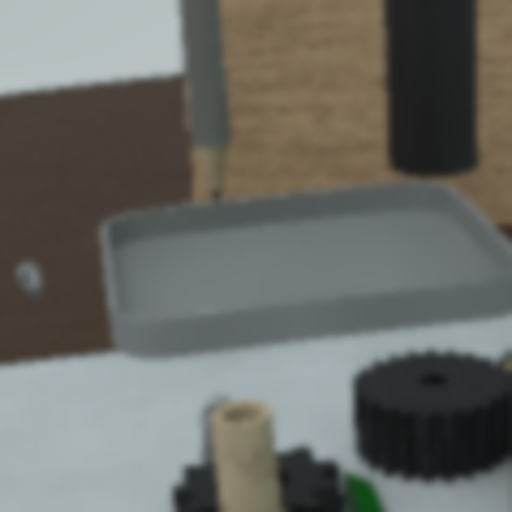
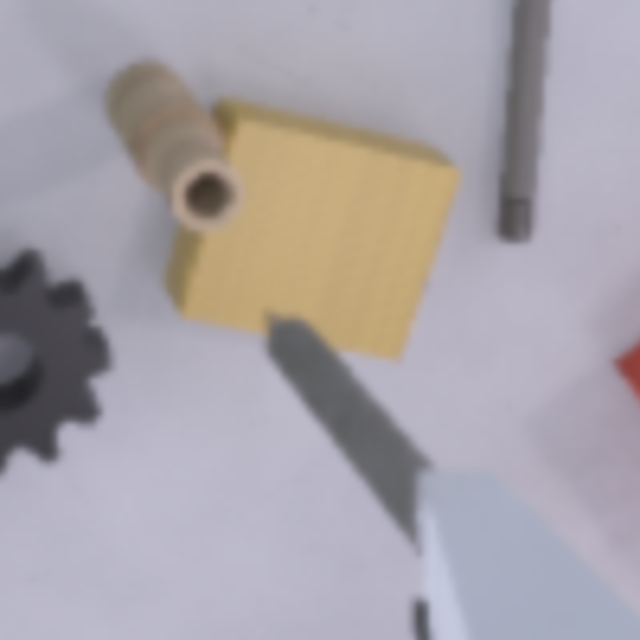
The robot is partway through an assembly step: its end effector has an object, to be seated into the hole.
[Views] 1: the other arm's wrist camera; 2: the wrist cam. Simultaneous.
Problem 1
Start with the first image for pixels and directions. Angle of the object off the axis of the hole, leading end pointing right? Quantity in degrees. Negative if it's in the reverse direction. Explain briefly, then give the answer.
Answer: Leading end at (217, 202)
30 mm back along its center line: (203, 51)
If it were straight, that would be at (205, 49)
The difference has a component of 2.8 px left
At about 5.41 px/mm, that's 2.8 / 5.41 = 0.5 mm
Its tail end leans asin(0.5 / 30) = 1° that way, so its leading end points right
Answer: 1

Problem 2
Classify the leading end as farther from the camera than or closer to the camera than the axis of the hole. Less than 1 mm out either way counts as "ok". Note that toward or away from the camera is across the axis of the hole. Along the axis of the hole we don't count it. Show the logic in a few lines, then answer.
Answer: The first image: leading end at (217, 202), hole at (241, 412)
The second image: leading end at (267, 312), hole at (208, 196)
Let g be the gap along the axis, d the offset away from the first image's camera, and s the offset to the right in the first image
s ≈ -1.1 mm
In the first image it looks 41.0 mm out along the axis: 0.91 g + 0.42 d = 41.0
In the second image it looks -2.1 mm across the axis (right is positive): -0.88 d - 0.48 s = -2.1
Solving: g = 43.7 mm, d = 3.0 mm
Answer: farther

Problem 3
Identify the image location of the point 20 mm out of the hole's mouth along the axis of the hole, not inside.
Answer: (233, 321)

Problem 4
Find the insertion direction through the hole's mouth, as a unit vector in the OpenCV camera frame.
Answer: [0.02, 0.86, 0.52]

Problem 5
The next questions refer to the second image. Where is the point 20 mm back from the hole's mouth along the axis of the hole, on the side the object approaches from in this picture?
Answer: (234, 236)

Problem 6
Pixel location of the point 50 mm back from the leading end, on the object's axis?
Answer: (383, 455)

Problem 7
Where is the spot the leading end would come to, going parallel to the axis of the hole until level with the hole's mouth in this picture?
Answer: (205, 214)

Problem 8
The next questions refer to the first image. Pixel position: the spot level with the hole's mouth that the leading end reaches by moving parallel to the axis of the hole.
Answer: (235, 407)

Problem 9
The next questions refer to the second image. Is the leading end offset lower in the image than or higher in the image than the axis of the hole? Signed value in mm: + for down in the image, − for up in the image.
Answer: 3.1

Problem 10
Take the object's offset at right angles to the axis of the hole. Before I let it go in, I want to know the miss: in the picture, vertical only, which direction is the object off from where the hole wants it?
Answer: Down

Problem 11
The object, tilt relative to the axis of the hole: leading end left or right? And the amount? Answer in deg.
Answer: left, 2°
